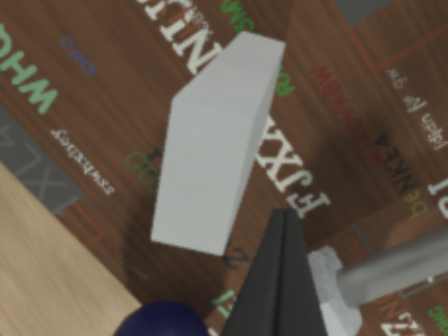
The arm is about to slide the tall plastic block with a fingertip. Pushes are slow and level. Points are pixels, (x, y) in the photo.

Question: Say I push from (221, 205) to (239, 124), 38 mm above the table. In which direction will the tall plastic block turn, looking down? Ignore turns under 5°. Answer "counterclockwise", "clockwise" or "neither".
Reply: neither
